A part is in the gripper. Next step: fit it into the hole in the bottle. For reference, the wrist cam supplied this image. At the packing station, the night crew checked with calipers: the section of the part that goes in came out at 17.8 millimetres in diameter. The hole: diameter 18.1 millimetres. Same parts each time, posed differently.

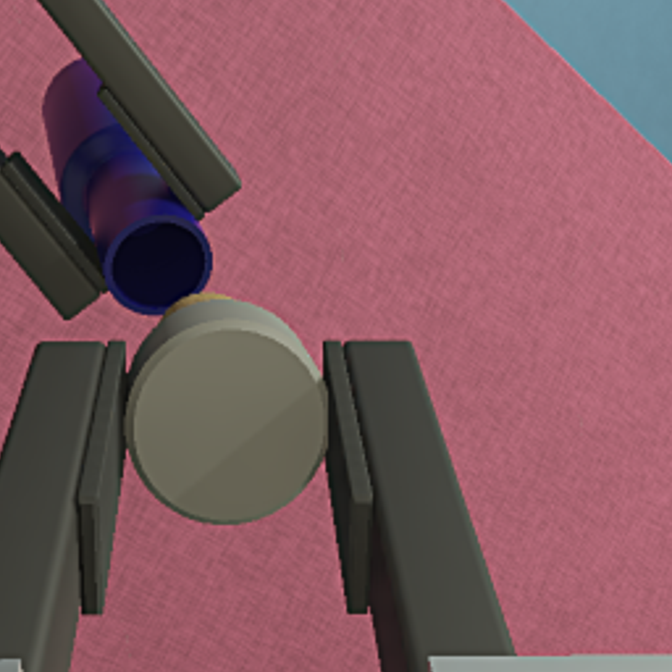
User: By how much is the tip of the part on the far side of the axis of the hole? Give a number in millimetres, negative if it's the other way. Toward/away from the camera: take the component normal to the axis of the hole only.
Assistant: -5

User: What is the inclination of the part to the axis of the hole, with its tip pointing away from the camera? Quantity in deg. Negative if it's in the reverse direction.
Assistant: 16

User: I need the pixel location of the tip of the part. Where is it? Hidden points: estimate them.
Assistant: (206, 347)

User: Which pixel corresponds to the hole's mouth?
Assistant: (159, 265)

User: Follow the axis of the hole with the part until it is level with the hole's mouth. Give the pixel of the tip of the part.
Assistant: (161, 237)

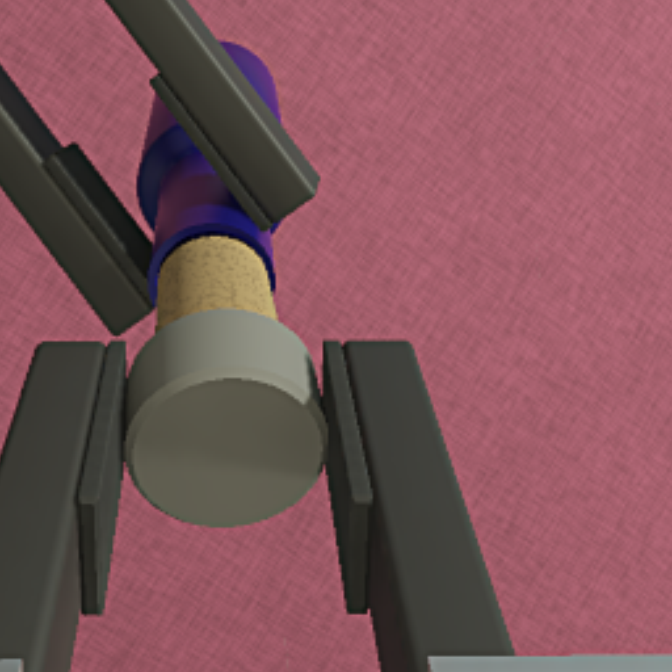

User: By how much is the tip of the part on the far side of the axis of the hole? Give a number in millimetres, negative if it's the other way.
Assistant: -6

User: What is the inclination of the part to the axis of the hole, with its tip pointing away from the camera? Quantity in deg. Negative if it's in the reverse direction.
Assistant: -7

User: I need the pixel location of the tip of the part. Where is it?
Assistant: (212, 284)

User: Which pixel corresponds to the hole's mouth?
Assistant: (211, 282)

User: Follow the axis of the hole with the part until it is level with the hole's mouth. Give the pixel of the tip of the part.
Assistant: (213, 248)

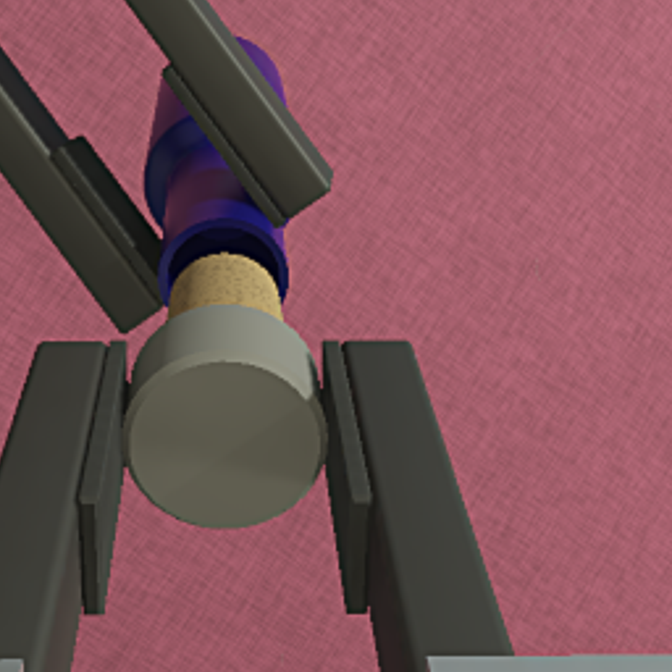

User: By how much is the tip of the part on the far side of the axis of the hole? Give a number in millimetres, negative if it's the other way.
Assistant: 0

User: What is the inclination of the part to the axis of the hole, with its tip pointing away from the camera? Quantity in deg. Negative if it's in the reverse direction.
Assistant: 0

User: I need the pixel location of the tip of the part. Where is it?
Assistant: (224, 304)

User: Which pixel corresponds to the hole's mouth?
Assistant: (223, 278)

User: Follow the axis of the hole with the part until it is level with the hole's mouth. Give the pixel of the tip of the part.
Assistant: (224, 278)

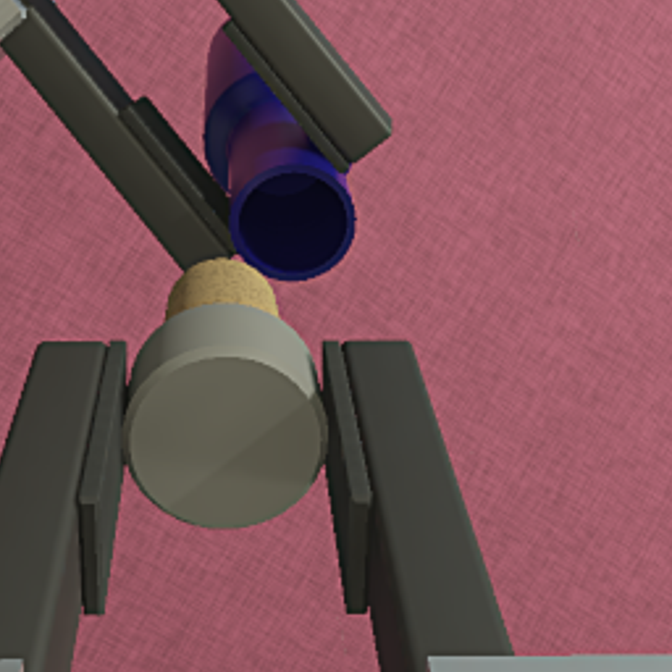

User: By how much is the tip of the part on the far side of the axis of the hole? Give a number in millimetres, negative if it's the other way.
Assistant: 6

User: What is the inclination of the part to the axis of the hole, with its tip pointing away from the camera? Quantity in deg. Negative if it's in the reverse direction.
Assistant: 2

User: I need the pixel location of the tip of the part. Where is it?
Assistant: (221, 310)

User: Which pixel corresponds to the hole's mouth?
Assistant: (292, 223)

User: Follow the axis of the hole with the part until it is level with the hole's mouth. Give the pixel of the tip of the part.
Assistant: (221, 263)

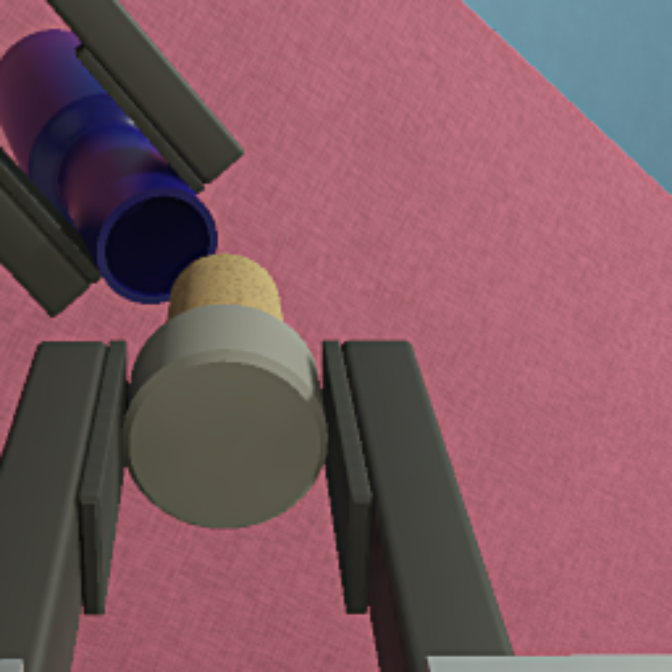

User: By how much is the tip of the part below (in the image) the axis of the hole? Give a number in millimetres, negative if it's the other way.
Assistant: 2

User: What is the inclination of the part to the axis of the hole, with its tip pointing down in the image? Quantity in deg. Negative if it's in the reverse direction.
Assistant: -1

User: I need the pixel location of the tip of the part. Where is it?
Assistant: (224, 304)

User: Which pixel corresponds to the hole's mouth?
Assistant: (158, 246)

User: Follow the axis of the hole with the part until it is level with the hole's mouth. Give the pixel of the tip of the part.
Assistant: (186, 251)

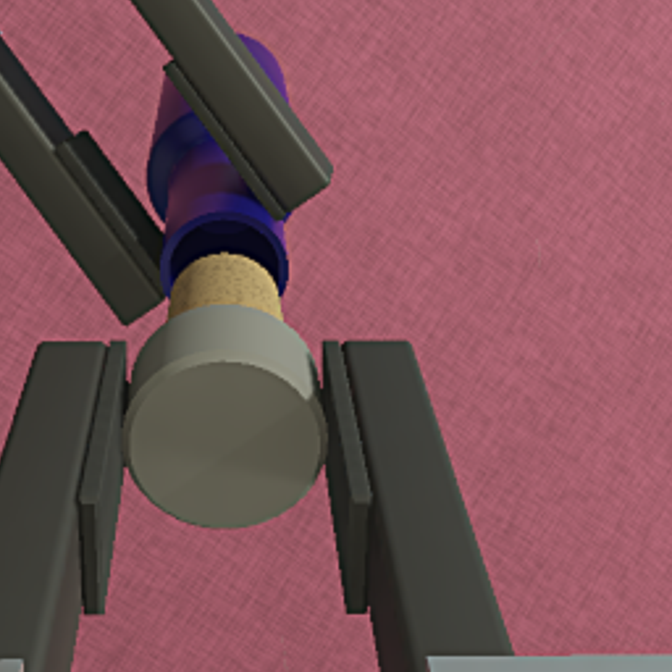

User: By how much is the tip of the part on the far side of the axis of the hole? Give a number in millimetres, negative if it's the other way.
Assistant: 0

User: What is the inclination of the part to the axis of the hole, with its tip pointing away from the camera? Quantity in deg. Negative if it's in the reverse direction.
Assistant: 0

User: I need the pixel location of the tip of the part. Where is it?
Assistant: (224, 304)

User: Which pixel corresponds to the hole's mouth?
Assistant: (224, 271)

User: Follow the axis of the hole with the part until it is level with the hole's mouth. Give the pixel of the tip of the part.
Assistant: (224, 271)

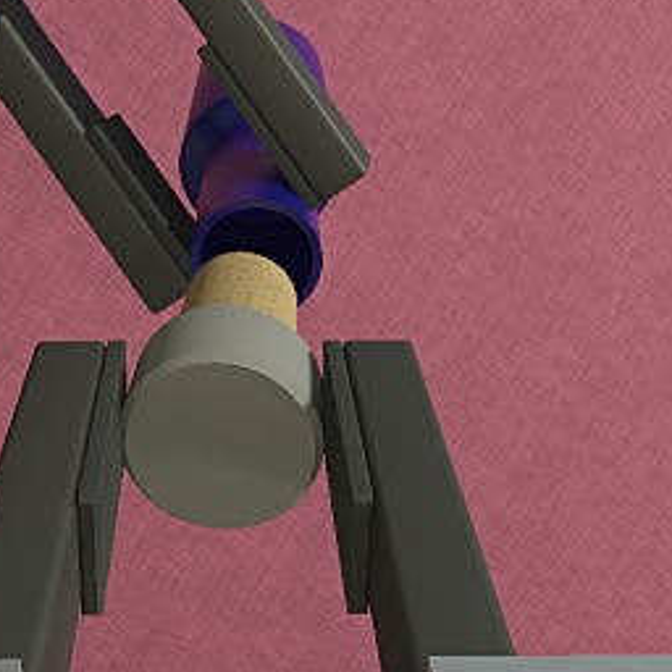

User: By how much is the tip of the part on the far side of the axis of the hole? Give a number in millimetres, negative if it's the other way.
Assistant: 3

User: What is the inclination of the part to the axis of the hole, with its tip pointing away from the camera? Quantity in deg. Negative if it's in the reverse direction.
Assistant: 0

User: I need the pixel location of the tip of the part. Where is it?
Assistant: (241, 302)

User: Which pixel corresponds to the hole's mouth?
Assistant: (256, 260)

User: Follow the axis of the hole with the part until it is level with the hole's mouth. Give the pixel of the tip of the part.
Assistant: (242, 278)

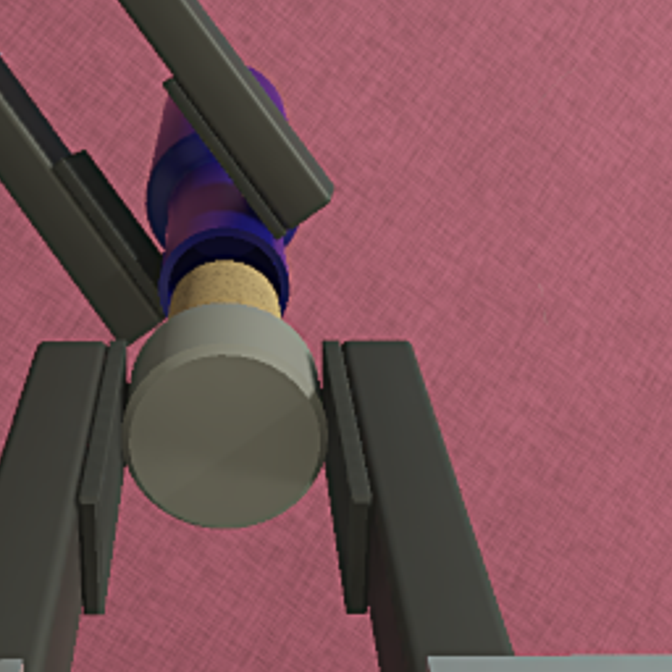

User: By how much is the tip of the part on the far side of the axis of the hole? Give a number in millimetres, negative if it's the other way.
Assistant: 0

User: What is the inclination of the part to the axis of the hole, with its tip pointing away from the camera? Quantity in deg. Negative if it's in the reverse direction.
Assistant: 0

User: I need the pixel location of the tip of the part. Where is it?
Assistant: (224, 312)

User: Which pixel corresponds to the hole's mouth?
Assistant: (224, 289)

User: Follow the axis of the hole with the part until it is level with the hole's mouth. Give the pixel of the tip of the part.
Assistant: (224, 289)
